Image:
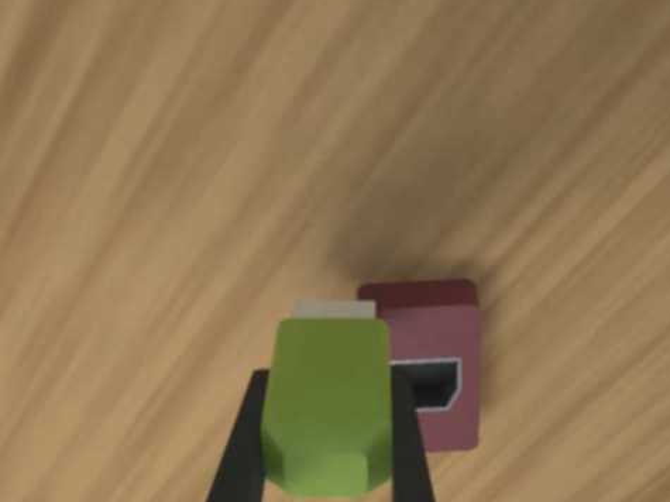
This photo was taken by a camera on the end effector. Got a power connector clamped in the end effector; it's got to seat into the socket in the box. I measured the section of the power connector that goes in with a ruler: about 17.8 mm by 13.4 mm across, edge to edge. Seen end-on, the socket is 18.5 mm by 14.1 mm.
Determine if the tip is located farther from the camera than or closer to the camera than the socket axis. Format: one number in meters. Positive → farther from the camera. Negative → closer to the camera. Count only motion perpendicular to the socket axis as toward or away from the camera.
-0.022

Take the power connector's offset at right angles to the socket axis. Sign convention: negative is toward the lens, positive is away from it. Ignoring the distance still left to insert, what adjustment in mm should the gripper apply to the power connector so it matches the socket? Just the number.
22

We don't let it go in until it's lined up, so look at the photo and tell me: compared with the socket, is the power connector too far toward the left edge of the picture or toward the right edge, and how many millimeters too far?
Toward the left edge, 20 mm

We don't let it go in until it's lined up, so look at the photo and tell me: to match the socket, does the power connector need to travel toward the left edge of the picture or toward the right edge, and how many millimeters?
Toward the right edge, 20 mm

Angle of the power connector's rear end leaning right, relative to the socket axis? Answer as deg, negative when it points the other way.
0

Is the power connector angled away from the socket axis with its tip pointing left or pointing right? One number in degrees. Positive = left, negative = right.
0

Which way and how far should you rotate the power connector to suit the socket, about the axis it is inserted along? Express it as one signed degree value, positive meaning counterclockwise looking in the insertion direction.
+3°

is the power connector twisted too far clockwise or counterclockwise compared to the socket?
clockwise

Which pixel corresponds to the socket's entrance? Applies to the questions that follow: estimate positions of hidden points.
[419, 386]

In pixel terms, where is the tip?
[335, 325]

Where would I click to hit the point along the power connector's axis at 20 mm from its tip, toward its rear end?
[331, 379]

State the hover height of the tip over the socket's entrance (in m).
0.005

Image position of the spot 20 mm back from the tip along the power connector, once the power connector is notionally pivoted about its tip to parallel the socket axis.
[331, 379]

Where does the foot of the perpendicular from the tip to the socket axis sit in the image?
[420, 399]
